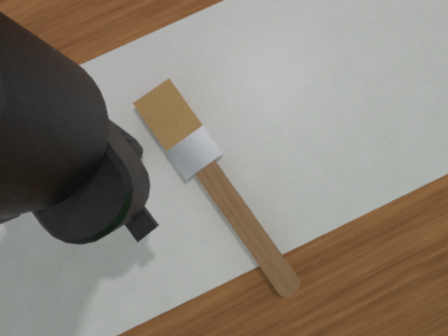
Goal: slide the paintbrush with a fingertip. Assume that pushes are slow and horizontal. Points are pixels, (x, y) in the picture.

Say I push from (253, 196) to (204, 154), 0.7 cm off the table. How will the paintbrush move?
It slides along with almost no turn.
